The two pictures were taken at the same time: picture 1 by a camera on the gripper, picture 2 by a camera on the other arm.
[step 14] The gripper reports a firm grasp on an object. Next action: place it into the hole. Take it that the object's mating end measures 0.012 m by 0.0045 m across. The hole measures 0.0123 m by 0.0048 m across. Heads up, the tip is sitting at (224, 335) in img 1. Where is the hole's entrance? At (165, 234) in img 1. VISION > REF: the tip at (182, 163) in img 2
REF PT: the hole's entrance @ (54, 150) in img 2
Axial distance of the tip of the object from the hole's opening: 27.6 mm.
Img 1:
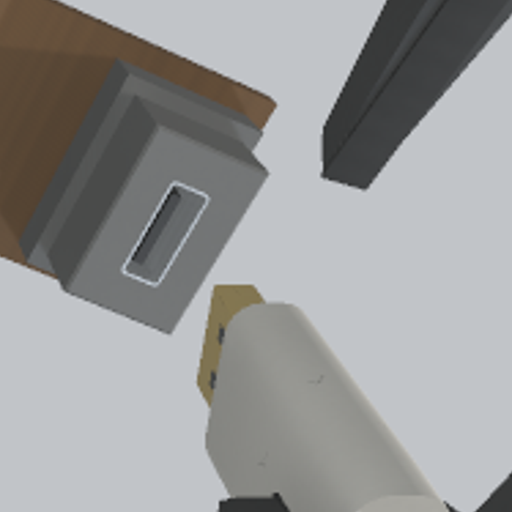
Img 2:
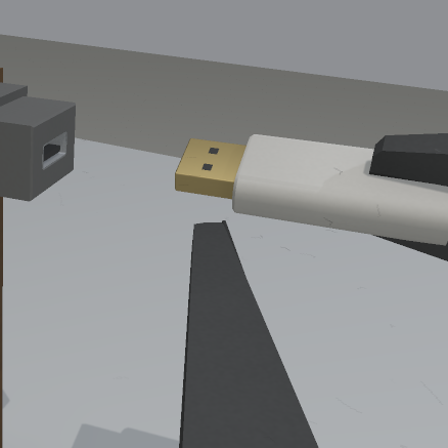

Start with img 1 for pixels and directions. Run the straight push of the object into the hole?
No. Roll the object 22° clockwise, as seen from its back end. Move the object 1.2 mm up in the image. Then slide it straight in.
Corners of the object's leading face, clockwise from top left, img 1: (213, 284), (255, 284), (235, 384), (195, 384)
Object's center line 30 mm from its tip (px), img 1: (307, 470)
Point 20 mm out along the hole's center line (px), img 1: (205, 297)
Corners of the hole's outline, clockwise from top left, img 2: (43, 146), (66, 132), (65, 153), (43, 168)
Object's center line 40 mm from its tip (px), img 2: (393, 193)
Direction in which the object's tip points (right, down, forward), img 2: [-0.93, -0.17, 0.34]
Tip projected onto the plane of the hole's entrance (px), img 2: (56, 145)
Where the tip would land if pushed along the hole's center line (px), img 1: (166, 244)
